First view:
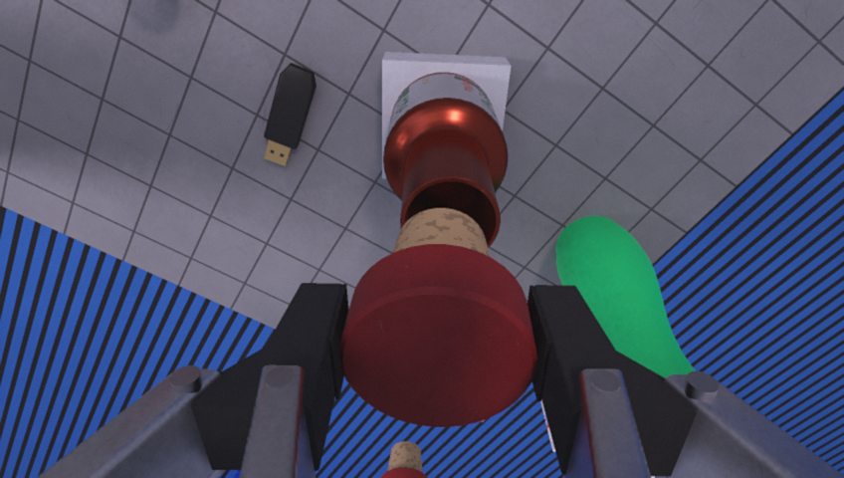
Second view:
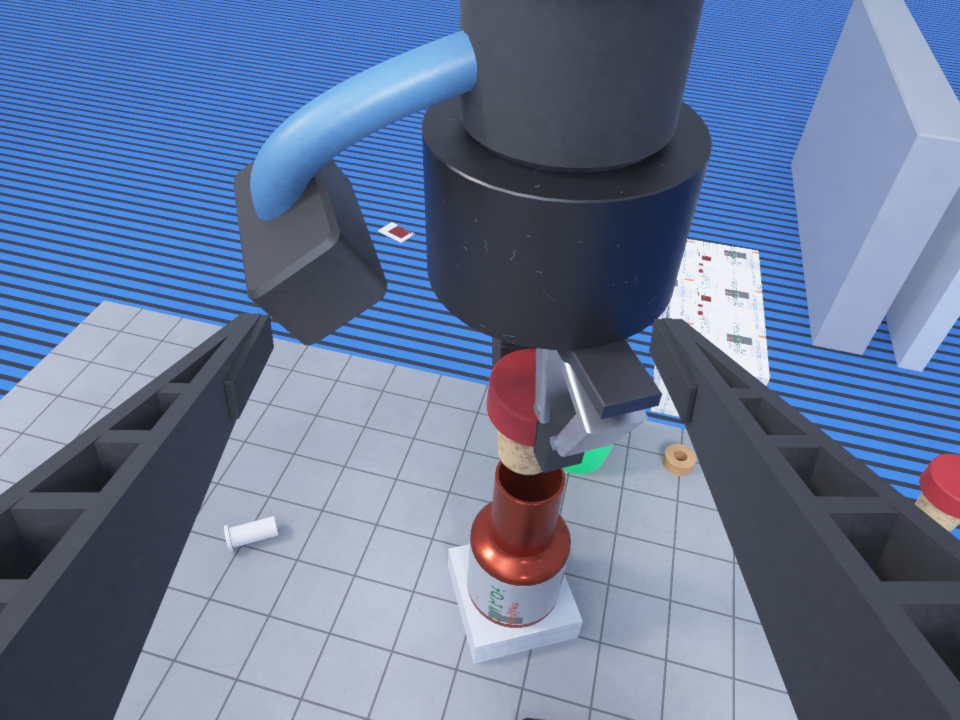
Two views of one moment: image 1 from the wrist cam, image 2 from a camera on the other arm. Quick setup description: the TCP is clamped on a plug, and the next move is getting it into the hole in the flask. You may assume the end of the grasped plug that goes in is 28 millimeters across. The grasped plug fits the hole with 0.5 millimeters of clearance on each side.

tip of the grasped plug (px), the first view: (441, 246)
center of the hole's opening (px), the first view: (450, 223)
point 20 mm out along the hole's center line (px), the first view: (453, 258)
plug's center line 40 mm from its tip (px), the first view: (437, 356)
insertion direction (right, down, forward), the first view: [0.02, -0.52, 0.85]
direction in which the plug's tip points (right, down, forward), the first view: [0.06, -0.55, 0.83]
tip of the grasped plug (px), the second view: (525, 451)
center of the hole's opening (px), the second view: (530, 475)
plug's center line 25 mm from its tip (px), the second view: (534, 413)
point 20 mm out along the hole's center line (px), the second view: (534, 447)
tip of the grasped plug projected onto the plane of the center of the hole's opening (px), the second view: (521, 484)
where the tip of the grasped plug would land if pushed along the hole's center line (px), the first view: (439, 207)
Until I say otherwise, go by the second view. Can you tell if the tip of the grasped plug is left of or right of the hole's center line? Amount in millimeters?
left, 4 mm
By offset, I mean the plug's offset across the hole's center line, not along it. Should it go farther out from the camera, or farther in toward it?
Farther out from the camera, 6 mm.
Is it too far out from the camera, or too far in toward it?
Too far in toward the camera, 6 mm.
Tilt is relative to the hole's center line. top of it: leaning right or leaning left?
right
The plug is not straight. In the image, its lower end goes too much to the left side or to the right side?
left
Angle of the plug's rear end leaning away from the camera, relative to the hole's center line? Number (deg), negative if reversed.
-1
